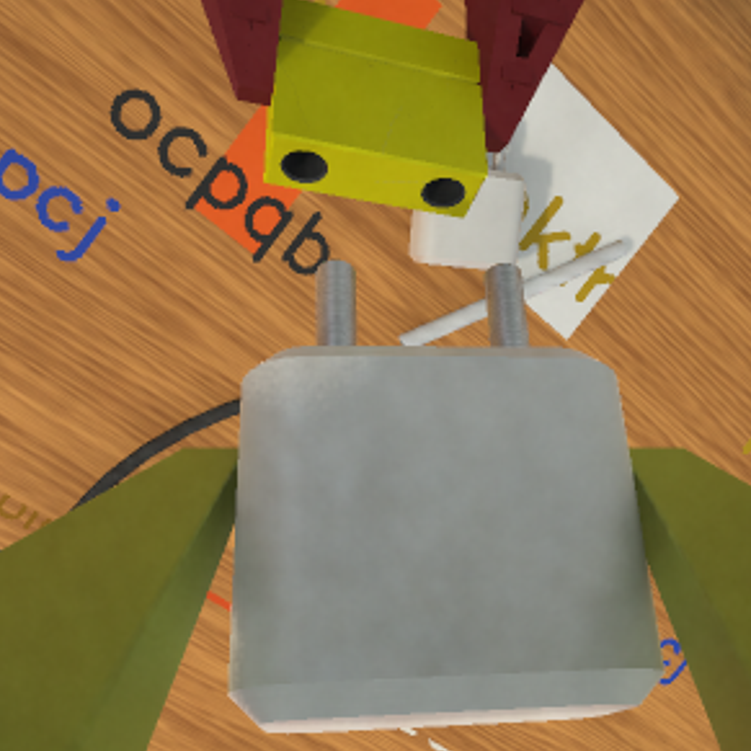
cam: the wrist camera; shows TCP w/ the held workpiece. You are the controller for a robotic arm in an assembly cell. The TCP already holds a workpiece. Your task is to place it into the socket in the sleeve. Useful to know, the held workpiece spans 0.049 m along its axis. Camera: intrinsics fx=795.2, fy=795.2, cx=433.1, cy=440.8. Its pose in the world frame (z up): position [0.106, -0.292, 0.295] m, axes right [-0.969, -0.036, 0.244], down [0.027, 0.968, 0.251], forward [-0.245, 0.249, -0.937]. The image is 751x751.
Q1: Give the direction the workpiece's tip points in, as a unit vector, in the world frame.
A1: [-0.07, -0.79, -0.61]

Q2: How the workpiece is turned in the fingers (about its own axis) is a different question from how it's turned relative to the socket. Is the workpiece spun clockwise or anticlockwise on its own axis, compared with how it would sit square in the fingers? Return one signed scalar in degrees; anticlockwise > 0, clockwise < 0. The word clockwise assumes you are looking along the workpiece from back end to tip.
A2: -6

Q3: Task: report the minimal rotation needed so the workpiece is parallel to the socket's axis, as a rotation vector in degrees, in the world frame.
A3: [-1, 1, -1]

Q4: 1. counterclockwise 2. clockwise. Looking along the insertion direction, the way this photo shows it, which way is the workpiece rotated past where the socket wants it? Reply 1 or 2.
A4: 1

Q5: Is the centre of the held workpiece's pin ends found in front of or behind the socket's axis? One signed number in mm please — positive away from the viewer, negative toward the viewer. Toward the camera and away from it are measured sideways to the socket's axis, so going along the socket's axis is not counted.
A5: -8.3

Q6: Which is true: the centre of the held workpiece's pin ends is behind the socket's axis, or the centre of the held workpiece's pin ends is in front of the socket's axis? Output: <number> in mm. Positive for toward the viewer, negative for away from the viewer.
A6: 8.3

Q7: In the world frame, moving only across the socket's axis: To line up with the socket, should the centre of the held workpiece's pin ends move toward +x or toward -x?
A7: +x

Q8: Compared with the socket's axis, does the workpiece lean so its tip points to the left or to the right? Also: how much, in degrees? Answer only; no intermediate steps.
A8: Left, 1 deg
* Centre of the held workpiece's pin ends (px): (420, 269)
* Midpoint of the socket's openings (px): (375, 180)
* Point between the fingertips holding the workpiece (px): (433, 464)
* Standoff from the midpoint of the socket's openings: 20.0 mm
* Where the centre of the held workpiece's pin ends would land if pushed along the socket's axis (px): (415, 134)
